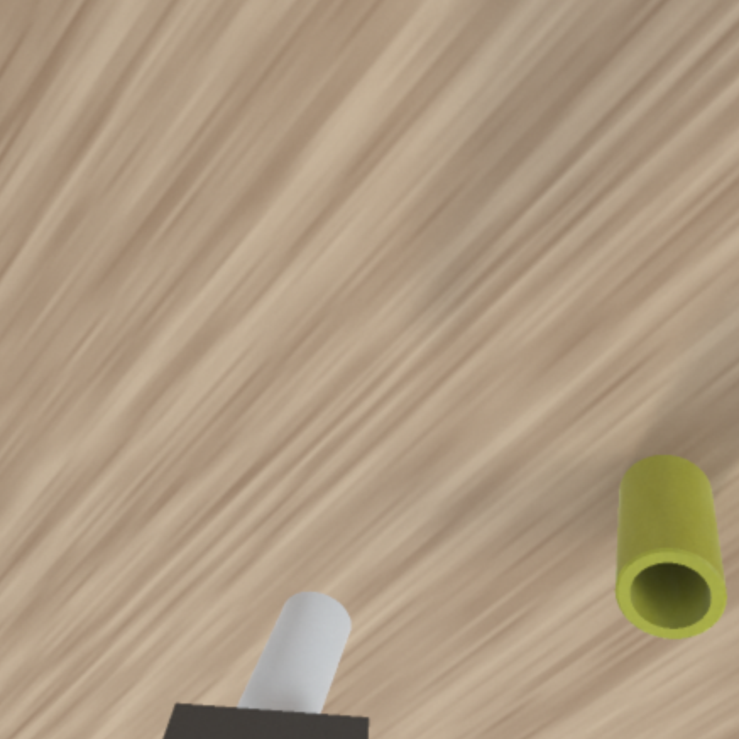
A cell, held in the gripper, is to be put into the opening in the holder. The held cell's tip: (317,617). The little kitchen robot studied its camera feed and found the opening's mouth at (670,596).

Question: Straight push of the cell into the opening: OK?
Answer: Not yet. Swing the cell's back end 2° left and 5° to the near side, pivoting on its tip. Shift the cell 48 mm right and 14 mm to the near side. Then push it straight in.

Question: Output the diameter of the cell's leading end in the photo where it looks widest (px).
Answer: 68 px

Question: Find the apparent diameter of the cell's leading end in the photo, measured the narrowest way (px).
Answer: 49 px

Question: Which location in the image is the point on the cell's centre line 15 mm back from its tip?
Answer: (285,696)

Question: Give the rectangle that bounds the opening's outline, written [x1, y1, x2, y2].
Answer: [630, 562, 711, 628]

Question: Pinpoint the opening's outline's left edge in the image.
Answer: (631,585)

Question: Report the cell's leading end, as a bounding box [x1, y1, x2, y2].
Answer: [285, 590, 350, 643]

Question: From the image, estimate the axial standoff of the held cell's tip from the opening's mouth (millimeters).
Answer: 9 mm

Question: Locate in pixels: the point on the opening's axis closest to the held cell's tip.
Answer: (672,635)

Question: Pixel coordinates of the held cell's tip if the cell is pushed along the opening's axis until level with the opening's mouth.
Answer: (335,582)
